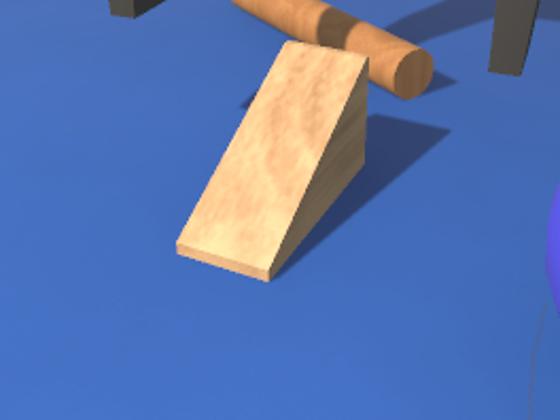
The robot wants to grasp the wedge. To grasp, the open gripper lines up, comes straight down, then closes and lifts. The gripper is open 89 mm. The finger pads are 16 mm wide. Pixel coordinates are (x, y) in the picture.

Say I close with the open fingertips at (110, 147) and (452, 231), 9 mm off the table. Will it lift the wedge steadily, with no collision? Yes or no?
Yes
